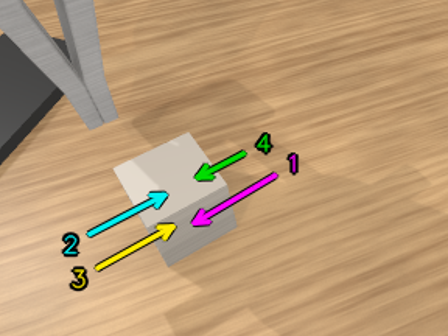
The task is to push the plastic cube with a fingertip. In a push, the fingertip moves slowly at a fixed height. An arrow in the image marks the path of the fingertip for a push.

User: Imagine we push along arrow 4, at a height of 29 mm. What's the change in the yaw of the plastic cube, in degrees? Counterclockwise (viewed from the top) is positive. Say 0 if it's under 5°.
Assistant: 0

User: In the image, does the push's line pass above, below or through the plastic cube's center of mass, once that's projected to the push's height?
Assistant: Through it

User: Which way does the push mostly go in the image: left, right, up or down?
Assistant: left

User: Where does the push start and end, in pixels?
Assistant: From (243, 153) to (198, 177)
